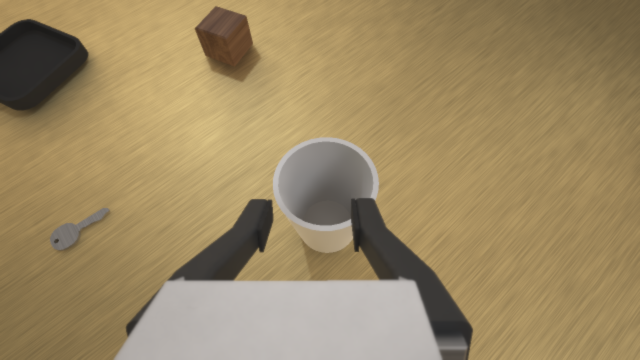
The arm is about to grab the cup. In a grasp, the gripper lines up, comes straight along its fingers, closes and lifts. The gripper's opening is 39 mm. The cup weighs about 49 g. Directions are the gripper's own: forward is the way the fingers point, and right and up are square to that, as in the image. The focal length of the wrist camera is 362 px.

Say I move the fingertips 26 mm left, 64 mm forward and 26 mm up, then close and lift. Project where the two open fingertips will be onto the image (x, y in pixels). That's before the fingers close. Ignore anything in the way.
(243, 129) and (304, 128)

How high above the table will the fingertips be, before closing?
97 mm

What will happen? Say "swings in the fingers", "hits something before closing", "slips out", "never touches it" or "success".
never touches it
